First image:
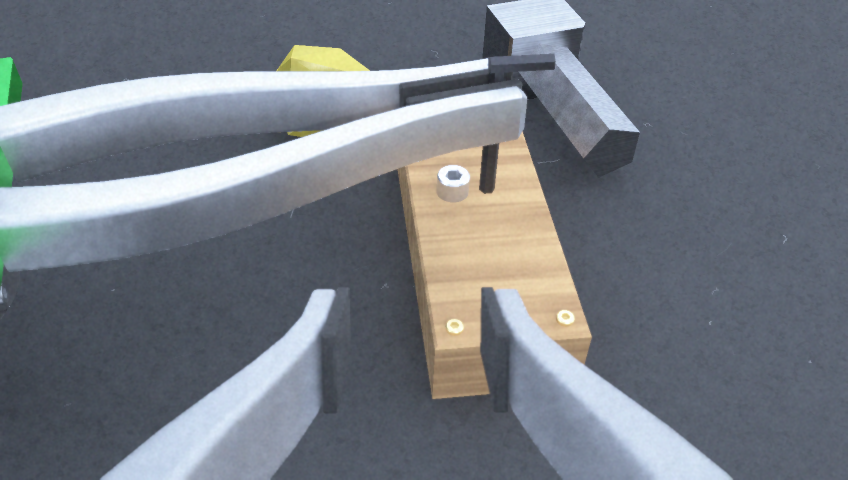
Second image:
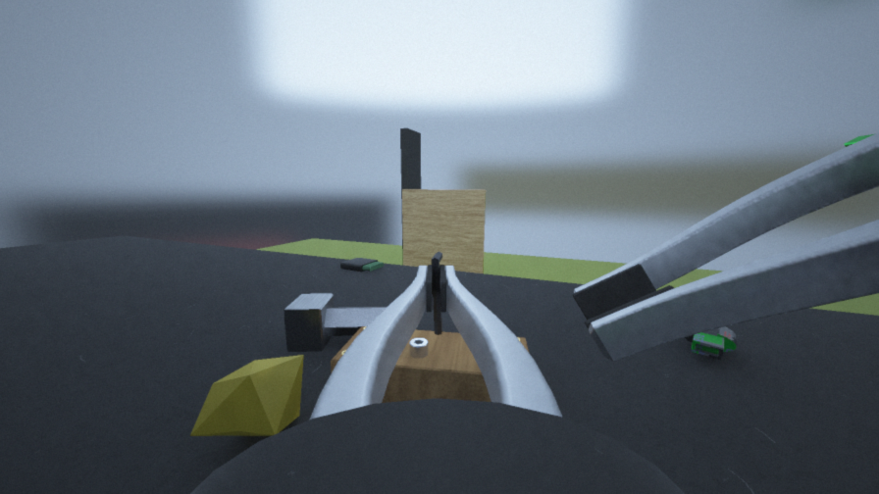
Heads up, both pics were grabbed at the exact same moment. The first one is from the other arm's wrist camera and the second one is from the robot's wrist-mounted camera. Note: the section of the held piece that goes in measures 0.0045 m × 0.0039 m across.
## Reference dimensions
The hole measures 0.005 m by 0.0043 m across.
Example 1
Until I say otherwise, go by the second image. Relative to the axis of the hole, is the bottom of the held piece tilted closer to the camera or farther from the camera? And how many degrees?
1° closer
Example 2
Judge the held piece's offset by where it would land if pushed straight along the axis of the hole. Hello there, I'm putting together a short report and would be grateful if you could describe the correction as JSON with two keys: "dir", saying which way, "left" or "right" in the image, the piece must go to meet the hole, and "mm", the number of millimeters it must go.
{"dir": "left", "mm": 10.1}
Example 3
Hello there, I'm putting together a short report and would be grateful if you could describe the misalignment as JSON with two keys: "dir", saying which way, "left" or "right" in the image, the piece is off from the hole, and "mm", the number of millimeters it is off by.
{"dir": "right", "mm": 10.1}
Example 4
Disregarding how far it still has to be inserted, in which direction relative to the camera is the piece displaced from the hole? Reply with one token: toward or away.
away
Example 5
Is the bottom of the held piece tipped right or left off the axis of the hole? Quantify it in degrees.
2° right
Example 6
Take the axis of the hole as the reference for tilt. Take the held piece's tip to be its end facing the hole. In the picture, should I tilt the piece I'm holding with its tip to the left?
Yes
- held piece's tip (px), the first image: (486,189)
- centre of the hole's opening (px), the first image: (453,174)
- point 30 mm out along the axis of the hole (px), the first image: (459,86)
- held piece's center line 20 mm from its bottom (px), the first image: (492,130)
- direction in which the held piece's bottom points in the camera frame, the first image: [-0.02, 0.74, 0.68]
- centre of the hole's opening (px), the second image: (418,341)
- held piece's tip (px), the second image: (438,333)
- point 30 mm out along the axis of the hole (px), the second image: (418,285)
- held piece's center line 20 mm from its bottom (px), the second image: (436,297)
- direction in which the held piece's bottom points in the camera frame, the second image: [0.04, 0.98, 0.18]
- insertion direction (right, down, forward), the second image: [0.00, 0.98, 0.18]
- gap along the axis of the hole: 1.3 mm
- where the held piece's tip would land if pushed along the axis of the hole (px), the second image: (438,335)
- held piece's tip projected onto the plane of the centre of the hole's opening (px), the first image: (486,193)
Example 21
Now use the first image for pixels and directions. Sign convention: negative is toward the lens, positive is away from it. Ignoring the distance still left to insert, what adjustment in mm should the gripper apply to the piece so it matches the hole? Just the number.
6.9
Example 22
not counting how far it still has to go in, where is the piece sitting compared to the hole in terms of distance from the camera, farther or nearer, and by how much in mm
nearer, 6.9 mm
